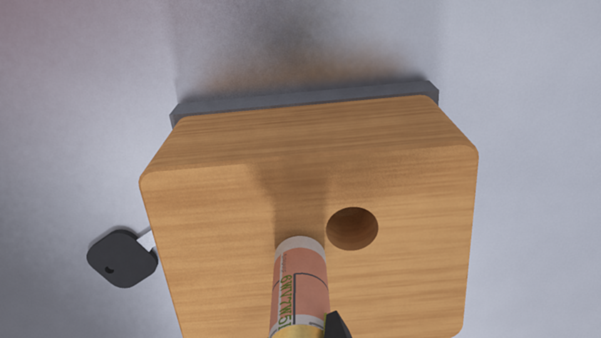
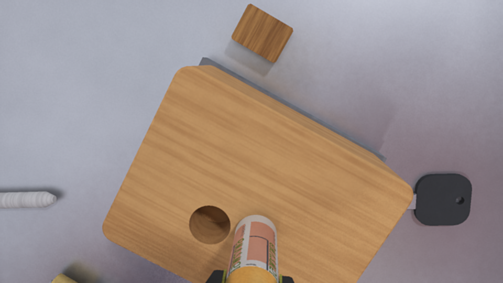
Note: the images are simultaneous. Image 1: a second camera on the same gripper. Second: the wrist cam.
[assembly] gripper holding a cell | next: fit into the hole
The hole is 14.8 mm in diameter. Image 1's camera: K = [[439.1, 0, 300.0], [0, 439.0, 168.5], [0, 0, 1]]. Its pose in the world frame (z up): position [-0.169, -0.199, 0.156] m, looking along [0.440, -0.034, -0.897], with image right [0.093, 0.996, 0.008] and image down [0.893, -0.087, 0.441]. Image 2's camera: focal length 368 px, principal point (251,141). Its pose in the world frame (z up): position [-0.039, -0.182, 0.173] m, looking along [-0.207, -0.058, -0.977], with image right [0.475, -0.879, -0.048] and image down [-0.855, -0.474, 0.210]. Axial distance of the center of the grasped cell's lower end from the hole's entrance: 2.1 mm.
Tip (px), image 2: (256,233)
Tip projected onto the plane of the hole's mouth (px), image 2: (256,231)
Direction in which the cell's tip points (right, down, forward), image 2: [0.05, -0.21, 0.98]
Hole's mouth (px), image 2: (209,225)
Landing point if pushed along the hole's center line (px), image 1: (299,251)
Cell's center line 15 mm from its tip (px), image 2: (254,256)

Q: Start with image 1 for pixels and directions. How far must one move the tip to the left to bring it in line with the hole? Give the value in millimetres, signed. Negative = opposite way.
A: -15
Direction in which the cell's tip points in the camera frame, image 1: [-0.01, -0.44, 0.90]
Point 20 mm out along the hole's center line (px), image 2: (199,254)
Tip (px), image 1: (299,256)

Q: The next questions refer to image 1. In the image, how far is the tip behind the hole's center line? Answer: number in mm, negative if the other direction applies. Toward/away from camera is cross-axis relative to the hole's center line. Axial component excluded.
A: 6

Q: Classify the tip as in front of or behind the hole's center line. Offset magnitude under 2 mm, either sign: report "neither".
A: Behind
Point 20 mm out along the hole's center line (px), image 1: (361,276)
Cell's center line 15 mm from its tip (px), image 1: (300,292)
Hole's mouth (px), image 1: (352,229)
